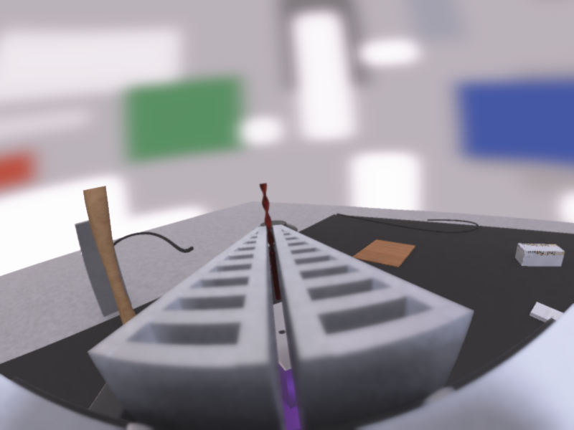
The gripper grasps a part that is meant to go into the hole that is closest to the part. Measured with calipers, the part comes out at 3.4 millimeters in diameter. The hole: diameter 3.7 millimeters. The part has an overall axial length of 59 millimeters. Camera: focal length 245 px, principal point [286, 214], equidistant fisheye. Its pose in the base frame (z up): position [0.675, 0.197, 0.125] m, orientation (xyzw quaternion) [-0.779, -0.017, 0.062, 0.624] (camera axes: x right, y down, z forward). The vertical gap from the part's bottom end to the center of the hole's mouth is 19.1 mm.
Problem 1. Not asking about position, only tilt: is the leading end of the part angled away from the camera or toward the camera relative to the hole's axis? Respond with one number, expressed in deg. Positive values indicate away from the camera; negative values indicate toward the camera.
-1.0
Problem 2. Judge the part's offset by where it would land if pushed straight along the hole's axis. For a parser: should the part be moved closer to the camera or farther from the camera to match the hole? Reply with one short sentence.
It should be moved closer to the camera.
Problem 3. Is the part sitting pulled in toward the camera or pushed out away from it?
Pushed out away from the camera, 4 mm.
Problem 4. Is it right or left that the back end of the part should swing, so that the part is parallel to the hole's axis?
right
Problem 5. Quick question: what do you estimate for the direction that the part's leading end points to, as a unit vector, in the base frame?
[0.04, -0.01, -1.00]
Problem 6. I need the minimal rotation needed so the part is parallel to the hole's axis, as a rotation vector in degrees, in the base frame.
[1, 2, 0]
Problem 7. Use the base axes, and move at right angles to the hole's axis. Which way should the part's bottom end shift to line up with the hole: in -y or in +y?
-y
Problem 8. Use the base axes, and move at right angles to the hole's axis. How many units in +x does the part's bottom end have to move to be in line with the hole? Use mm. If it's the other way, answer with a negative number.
1
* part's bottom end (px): [278, 299]
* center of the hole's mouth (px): [282, 331]
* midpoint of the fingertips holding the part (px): [270, 240]
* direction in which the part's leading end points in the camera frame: [0.11, 0.97, 0.20]
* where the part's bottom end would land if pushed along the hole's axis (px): [282, 327]
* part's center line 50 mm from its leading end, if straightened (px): [269, 203]
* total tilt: 2.3°
